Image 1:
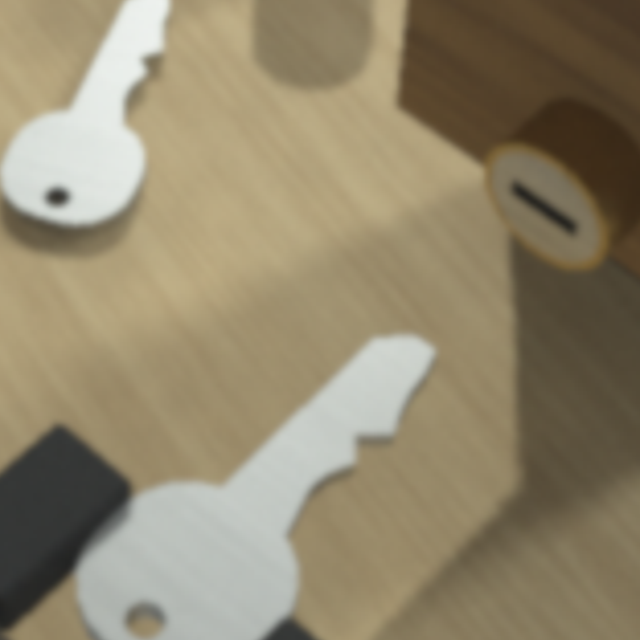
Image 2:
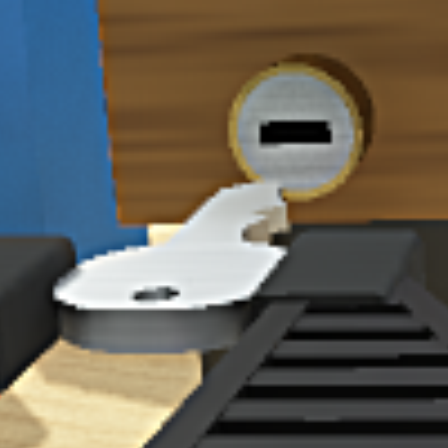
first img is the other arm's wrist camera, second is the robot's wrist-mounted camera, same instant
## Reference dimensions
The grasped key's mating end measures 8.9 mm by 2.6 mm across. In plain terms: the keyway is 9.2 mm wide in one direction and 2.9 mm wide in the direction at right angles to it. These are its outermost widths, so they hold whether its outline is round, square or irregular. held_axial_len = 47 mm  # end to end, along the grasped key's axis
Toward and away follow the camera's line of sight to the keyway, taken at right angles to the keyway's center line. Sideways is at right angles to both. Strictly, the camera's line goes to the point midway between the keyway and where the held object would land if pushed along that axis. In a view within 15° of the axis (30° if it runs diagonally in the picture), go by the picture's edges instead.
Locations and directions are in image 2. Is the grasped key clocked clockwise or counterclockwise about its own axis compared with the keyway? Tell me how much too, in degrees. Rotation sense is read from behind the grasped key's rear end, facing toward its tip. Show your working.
Across its tip, its midline runs from (266, 181) to (268, 205)
Matched to the keyway, that would run from (266, 181) to (268, 205)
So it's rolled about 0°
Answer: 0°
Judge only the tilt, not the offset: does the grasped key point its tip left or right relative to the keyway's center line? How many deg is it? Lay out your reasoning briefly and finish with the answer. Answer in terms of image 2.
Tip at (267, 193)
30 mm back along its center line: (198, 270)
If it were straight, that would be at (188, 274)
The difference has a component of 9.9 px right
At about 10.51 px/mm, that's 9.9 / 10.51 = 0.9 mm
Its rear end leans asin(0.9 / 30) = 2° that way, so its tip points left
Answer: Left, 2°
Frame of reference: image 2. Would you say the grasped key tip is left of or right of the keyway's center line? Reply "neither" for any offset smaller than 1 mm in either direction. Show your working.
Tip at (267, 193), keyway at (294, 132)
Gap along the axis ≈ 22.1 mm
Pushed straight in, it lands at (310, 150)
Its miss has a component of 14.2 px right
Scale that way ≈ 7.79 px/mm
Offset = 14.2 / 7.79 = 1.8 mm
Answer: Right
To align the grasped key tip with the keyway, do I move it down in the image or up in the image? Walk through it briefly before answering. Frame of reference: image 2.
Tip at (267, 193), keyway at (294, 132)
Gap along the axis ≈ 22.1 mm
Pushed straight in, it lands at (310, 150)
Its miss has a component of 18.2 px down in the image
Scale that way ≈ 7.9 px/mm
Offset = 18.2 / 7.9 = 2.3 mm
Answer: Up
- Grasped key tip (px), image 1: (424, 350)
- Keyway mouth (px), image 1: (544, 208)
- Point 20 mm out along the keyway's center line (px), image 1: (426, 317)
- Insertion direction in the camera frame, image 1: [0.68, -0.60, 0.43]
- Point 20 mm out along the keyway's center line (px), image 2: (255, 168)
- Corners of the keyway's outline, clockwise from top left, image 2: (258, 122), (329, 119), (331, 142), (260, 145)
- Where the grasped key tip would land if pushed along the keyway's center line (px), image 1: (553, 229)
